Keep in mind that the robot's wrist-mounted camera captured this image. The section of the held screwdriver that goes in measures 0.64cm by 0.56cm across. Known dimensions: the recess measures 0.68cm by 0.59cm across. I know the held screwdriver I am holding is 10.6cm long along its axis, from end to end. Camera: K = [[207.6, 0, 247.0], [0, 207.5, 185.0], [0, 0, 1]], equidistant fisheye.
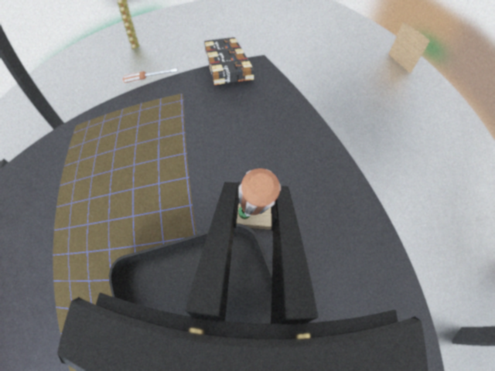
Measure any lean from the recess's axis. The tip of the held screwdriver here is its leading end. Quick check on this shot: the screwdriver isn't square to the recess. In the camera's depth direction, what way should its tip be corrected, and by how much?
Toward the camera, 12°
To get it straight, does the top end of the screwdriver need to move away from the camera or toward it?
Away
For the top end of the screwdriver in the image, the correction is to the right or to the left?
left
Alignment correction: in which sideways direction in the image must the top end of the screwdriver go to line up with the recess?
Left
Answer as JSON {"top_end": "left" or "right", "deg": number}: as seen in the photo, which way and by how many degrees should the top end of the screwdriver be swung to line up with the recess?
{"top_end": "left", "deg": 2}
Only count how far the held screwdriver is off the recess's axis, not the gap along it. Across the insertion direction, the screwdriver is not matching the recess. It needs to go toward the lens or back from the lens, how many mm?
Back from the lens, 3 mm.
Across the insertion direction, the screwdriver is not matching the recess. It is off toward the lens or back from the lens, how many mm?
Toward the lens, 3 mm.
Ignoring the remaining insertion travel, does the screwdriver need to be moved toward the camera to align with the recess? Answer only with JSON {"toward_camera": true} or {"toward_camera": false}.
{"toward_camera": false}
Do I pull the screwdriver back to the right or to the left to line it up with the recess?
left
